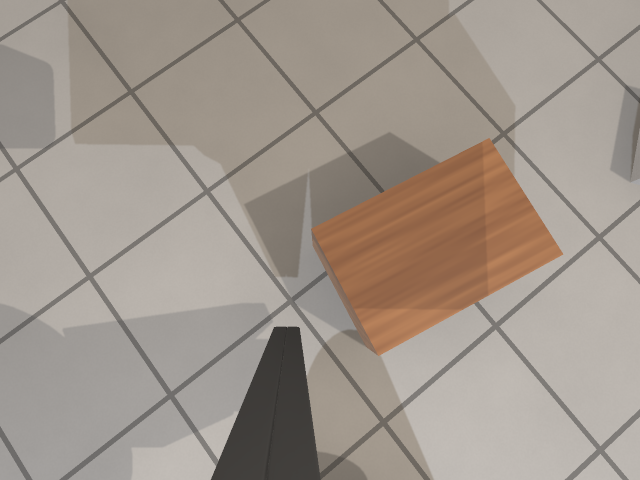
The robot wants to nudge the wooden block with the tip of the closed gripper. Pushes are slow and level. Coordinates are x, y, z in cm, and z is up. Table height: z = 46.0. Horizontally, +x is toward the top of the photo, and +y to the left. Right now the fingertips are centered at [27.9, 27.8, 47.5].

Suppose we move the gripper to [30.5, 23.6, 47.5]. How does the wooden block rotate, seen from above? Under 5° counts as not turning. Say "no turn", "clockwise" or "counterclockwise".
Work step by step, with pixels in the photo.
The push goes from [287, 332] to [399, 261].
In the photo, it goes mostly right.
The center of mass is at [423, 249].
The push's line passes through the center of mass.
Pushing right, through the center of mass, slides it with almost no turn.
Answer: no turn

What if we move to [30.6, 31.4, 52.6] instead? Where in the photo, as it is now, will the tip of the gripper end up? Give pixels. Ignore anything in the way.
[131, 231]

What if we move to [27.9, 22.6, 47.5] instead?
[430, 332]

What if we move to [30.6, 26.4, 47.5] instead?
[326, 258]
